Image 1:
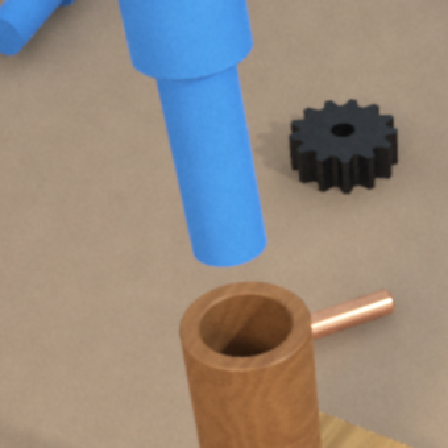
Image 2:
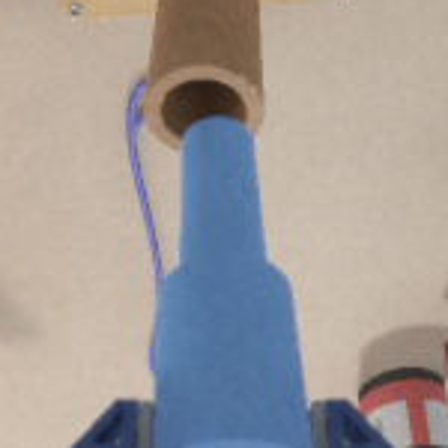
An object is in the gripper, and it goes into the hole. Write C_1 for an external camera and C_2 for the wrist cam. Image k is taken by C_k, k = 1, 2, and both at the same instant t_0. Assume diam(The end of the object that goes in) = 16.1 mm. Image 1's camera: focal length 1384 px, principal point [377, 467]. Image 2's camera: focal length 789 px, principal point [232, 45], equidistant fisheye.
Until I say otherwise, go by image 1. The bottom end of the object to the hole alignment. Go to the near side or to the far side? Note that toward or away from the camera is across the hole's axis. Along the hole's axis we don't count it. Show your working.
Image 1: leading end at [229, 245], hole at [245, 323]
Image 2: leading end at [217, 146], hole at [203, 113]
Let g be the gap along the axis, d the offset away from image 1's camera, and s the offset to the right in image 1
s ≈ -1.1 mm
In image 1 it looks 17.0 mm out along the axis: 0.74 g + 0.67 d = 17.0
In image 2 it looks 7.2 mm out along the axis: 0.66 g - 0.55 d + 0.51 s = 7.2
Solving: g = 17.1 mm, d = 6.4 mm
Answer: Near side
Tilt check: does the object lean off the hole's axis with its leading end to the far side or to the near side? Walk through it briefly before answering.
If it were straight, the object would be seen about 51° from end-on
It's seen about 57° from end-on
Its tail end leans 57 - 51 = 6° to the far side, so its leading end points to the near side
Answer: Near side
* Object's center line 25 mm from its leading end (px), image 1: [209, 142]
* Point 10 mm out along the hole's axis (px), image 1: [240, 289]
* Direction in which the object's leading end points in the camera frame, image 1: [0.09, 0.73, 0.67]
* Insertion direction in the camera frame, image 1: [0.03, 0.67, 0.75]
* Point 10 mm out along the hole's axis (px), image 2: [202, 142]
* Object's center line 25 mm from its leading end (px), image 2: [221, 224]
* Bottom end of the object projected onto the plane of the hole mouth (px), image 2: [218, 97]
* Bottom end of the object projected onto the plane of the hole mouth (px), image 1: [237, 305]
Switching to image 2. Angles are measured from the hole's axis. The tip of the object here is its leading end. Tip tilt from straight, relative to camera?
6° away from the camera.
